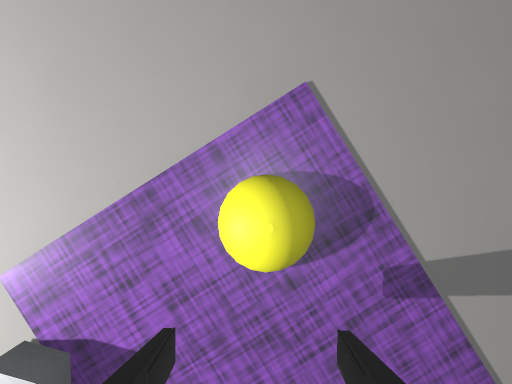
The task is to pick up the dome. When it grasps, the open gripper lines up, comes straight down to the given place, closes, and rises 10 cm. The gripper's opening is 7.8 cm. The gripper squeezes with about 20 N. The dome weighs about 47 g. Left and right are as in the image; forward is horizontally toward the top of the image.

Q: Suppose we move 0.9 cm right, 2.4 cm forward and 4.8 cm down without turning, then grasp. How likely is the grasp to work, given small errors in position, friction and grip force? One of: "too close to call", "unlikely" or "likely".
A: unlikely

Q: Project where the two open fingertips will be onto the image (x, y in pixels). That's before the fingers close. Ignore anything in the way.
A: (209, 269) and (331, 271)

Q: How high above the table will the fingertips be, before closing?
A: 1.7 cm

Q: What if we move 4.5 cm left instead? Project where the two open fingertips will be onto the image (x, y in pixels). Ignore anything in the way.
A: (83, 344) and (244, 346)

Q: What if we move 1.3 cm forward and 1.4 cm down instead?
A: (182, 307) and (330, 309)

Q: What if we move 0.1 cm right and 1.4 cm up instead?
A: (170, 361) and (348, 363)

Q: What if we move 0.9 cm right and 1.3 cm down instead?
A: (199, 331) and (347, 333)

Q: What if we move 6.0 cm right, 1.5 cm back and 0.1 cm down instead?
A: (299, 374) and (460, 377)

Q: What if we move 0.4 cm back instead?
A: (175, 352) and (337, 354)

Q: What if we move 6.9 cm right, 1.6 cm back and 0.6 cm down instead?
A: (315, 370) and (470, 372)
